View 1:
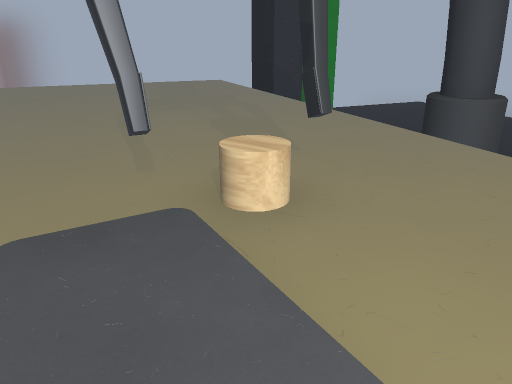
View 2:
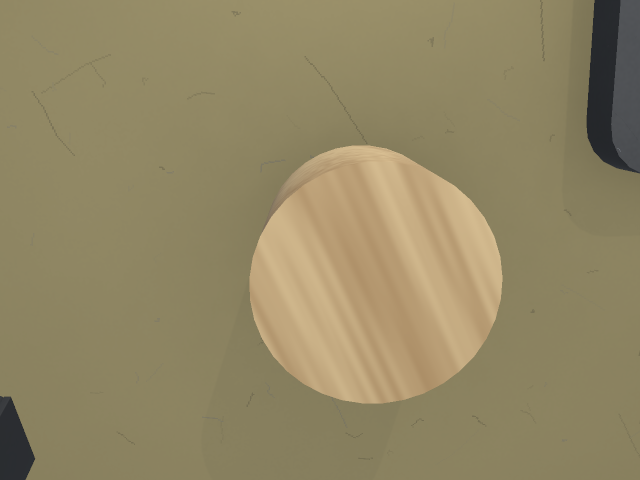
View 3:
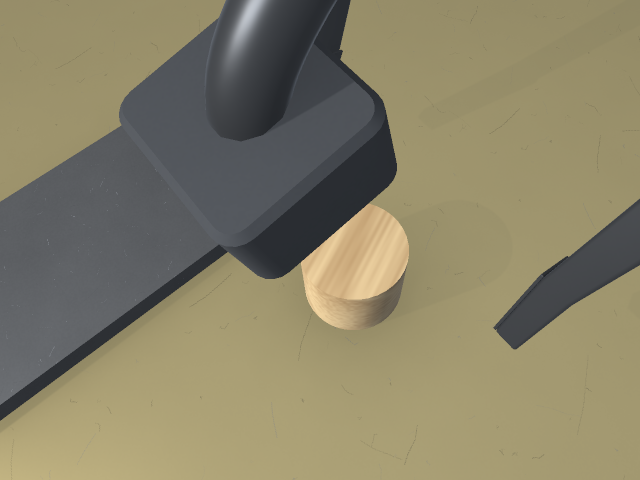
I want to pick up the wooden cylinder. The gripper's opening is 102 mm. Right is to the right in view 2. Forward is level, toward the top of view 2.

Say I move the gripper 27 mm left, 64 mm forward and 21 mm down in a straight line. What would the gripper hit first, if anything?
Nothing
